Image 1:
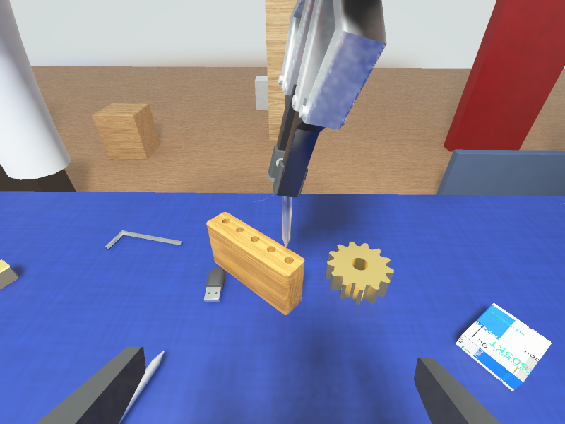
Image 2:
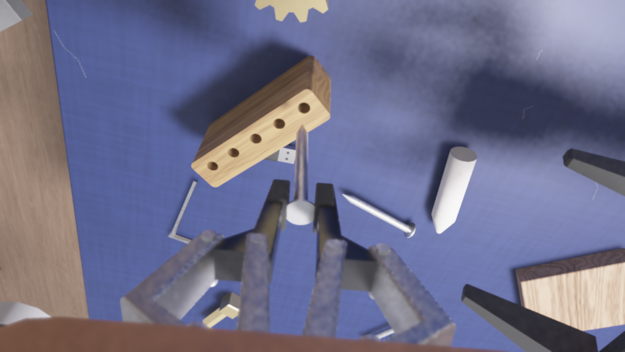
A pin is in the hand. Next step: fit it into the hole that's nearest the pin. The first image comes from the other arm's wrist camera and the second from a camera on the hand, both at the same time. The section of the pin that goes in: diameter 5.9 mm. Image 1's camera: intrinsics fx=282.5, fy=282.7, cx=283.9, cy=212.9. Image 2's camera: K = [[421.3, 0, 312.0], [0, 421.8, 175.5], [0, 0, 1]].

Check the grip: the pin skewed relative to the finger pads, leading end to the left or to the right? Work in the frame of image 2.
Left

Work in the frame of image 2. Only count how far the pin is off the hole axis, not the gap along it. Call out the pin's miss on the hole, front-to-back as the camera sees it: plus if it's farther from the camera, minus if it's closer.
+2.2 mm

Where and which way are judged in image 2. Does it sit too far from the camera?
Yes.

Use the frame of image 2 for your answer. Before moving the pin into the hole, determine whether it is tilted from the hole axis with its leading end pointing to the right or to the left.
Left
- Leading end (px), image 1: (286, 246)
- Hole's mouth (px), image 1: (289, 260)
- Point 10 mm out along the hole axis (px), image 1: (289, 250)
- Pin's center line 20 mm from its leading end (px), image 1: (286, 225)
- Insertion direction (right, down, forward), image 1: [0.00, 0.79, 0.61]
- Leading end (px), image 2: (302, 125)
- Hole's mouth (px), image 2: (304, 108)
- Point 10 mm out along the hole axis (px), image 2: (302, 117)
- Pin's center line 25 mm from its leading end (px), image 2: (301, 153)
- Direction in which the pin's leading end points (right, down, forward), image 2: [-0.01, -0.62, 0.79]
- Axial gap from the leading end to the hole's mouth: 14.2 mm
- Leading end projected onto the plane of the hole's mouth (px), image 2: (304, 111)
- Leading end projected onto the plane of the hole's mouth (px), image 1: (286, 260)
